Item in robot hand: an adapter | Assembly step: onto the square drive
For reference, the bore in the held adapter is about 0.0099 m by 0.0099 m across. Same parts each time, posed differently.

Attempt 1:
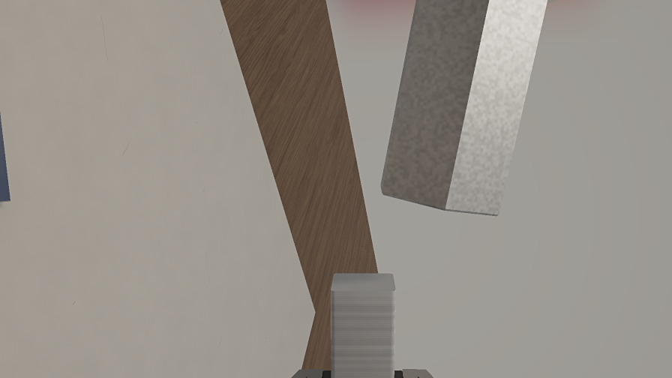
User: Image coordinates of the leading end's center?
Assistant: [436, 201]
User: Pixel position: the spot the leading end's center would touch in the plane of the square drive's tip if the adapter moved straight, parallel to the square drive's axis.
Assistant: [433, 284]
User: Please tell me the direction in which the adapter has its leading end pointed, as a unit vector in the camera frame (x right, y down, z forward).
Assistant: [-0.19, 0.97, 0.15]

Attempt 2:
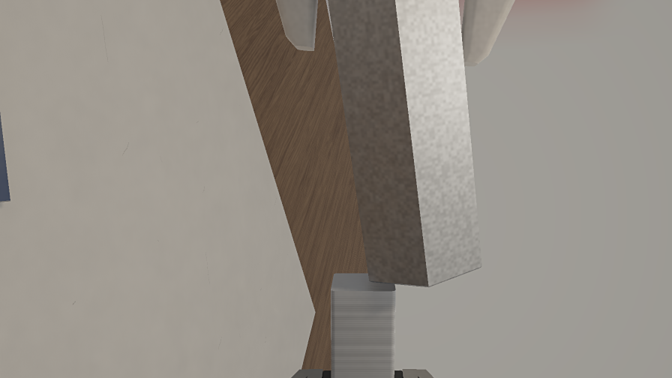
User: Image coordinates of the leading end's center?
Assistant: [422, 264]
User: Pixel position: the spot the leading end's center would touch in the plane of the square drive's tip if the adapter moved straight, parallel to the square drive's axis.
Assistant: [422, 279]
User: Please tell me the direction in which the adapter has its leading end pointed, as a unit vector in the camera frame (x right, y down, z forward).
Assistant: [0.13, 0.95, 0.27]

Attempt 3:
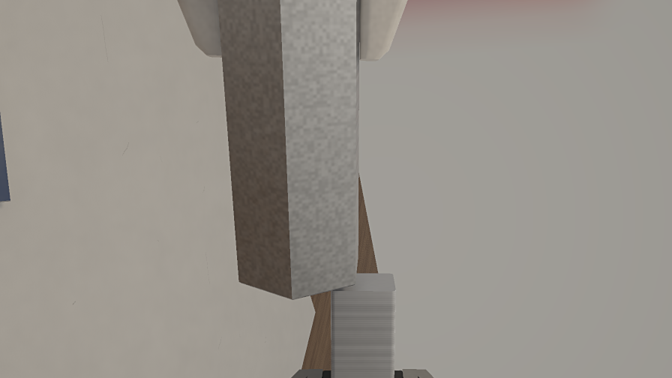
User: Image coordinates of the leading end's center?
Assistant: [301, 270]
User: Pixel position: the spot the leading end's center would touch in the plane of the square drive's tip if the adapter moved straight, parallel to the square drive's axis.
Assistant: [301, 281]
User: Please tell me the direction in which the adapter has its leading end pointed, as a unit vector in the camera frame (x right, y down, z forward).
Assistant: [-0.02, 0.94, 0.35]

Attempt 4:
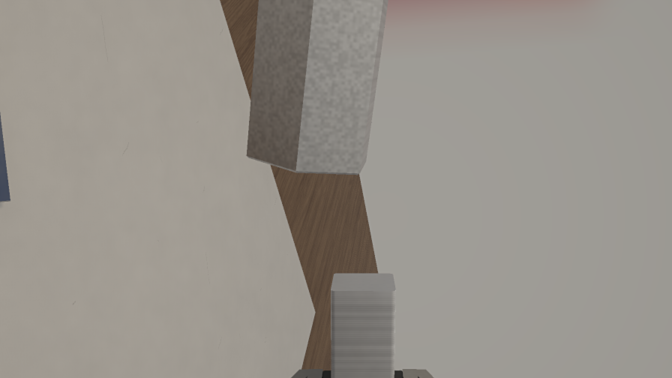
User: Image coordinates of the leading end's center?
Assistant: [309, 160]
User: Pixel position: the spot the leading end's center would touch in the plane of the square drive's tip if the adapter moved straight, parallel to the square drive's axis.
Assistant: [310, 274]
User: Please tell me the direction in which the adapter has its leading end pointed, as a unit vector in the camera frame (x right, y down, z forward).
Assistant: [-0.14, 0.95, 0.28]

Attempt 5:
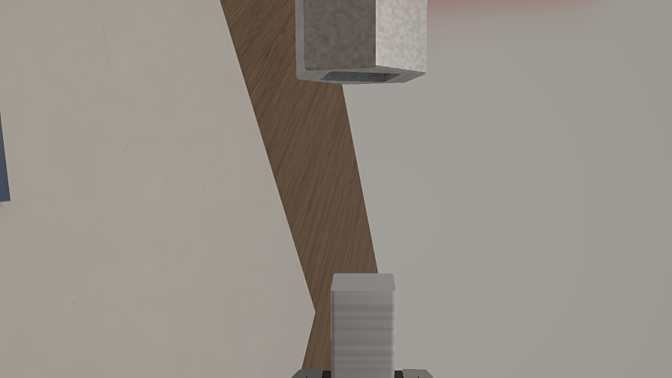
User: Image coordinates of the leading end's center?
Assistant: [359, 77]
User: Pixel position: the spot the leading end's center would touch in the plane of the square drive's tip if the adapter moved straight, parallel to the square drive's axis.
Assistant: [358, 284]
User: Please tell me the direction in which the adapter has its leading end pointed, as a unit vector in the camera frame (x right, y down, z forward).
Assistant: [0.00, 0.99, 0.11]

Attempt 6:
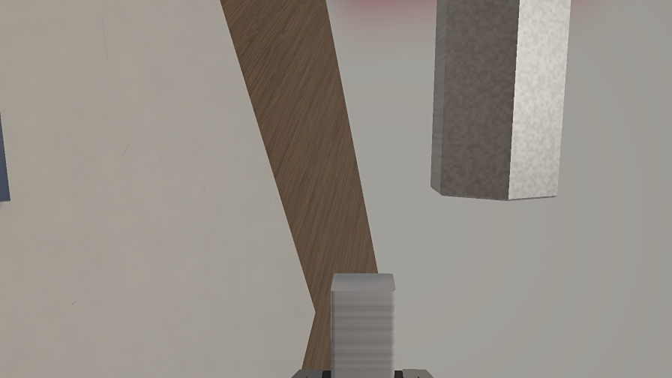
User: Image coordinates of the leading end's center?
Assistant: [490, 192]
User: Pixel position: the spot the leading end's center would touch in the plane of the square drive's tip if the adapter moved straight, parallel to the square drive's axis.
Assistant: [486, 283]
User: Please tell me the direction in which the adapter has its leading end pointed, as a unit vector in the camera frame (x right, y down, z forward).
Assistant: [-0.02, 0.99, 0.16]
